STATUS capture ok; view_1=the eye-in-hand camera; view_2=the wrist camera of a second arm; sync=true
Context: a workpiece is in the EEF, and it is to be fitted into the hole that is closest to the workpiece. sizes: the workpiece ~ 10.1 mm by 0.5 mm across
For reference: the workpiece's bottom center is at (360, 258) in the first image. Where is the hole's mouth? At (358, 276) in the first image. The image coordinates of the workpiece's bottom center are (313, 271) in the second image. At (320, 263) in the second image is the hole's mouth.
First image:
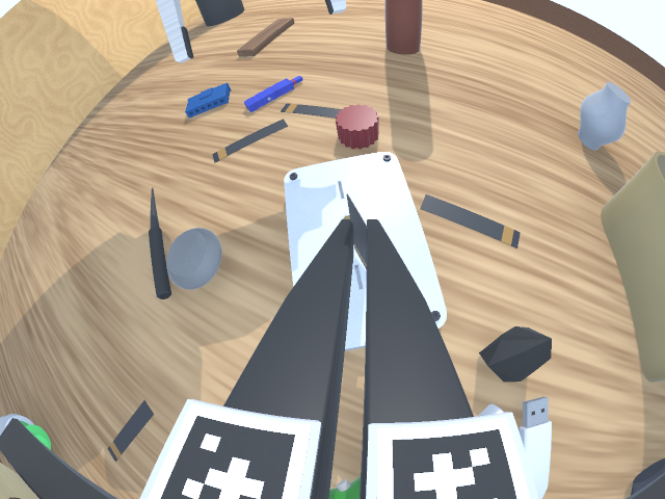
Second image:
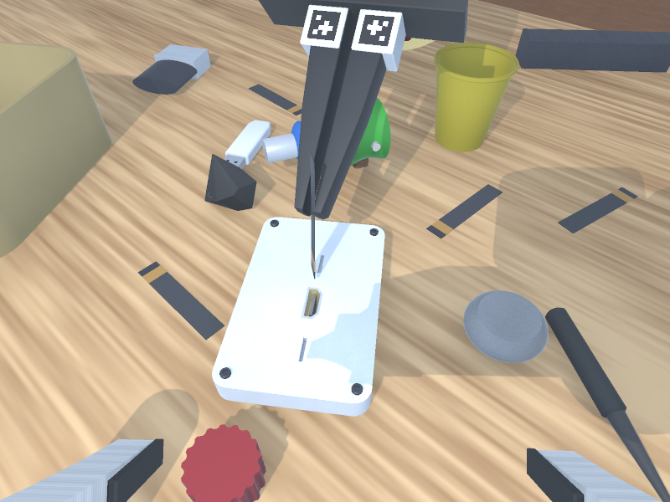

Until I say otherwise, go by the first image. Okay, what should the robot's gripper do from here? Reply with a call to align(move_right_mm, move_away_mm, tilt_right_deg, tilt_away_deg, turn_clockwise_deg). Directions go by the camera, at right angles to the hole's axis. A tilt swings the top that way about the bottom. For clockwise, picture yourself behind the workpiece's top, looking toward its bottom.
align(-1.9, -7.3, 0, 10, 17)
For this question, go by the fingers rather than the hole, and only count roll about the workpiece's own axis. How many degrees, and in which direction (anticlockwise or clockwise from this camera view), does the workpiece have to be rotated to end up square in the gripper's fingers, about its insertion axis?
29°, clockwise
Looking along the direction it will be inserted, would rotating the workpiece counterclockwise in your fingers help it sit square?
No
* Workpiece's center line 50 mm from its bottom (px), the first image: (357, 219)
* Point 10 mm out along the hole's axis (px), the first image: (357, 268)
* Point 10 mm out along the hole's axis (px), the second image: (320, 248)
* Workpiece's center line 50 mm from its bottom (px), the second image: (312, 171)
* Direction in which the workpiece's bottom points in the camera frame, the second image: [-0.02, 0.80, 0.59]
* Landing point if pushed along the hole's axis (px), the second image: (313, 274)
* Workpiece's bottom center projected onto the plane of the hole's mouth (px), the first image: (360, 260)
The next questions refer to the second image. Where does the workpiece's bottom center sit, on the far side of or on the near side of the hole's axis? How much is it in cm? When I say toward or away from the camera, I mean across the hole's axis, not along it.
Near side, 0.65 cm
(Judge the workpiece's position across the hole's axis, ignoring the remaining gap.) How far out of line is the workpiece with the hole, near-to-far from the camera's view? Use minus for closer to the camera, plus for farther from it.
-6.5 mm
